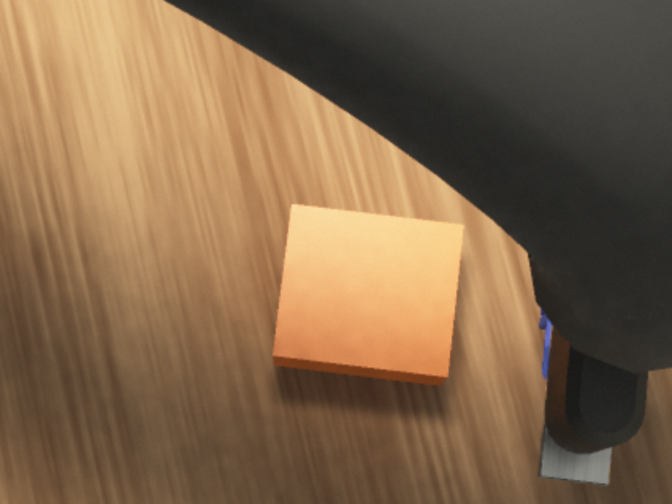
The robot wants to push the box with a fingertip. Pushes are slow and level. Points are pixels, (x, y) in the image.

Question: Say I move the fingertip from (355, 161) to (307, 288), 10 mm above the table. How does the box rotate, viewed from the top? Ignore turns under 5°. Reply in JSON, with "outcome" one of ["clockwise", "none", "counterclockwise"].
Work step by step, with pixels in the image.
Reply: In the image, it goes mostly down.
The center of mass is at (367, 296).
The push's line passes left of the center of mass.
Pushing down, left of the center of mass, turns it counterclockwise.
Answer: {"outcome": "counterclockwise"}
